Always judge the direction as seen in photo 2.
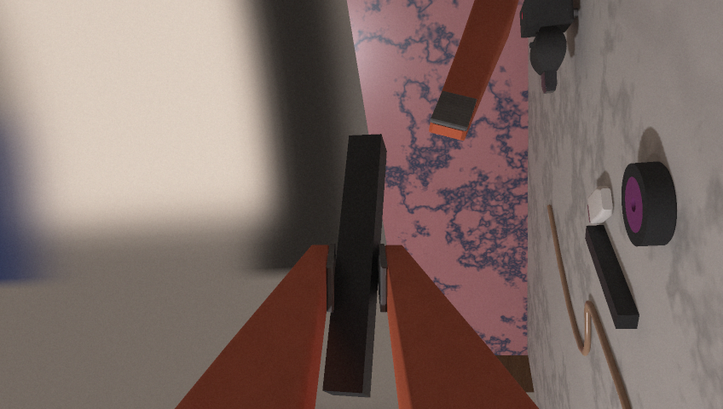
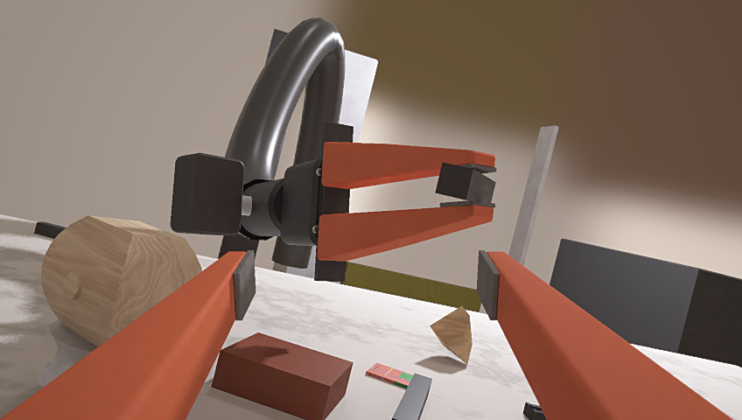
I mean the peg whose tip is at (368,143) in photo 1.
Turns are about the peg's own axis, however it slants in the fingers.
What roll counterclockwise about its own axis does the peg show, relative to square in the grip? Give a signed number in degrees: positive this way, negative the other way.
-12
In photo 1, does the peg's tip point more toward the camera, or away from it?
Away
